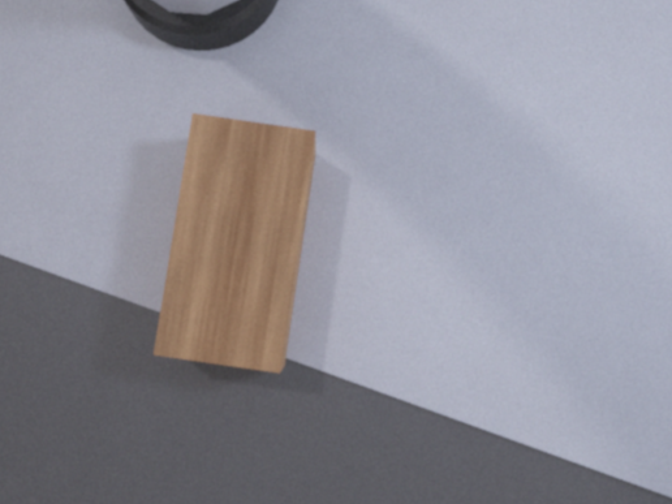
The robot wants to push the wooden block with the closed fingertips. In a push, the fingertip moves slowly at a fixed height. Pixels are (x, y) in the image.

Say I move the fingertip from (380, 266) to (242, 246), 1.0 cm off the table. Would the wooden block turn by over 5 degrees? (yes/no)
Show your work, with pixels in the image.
In the image, it goes mostly left.
The center of mass is at (241, 246).
The push's line passes through the center of mass.
Pushing left, through the center of mass, slides it with almost no turn.
Answer: no
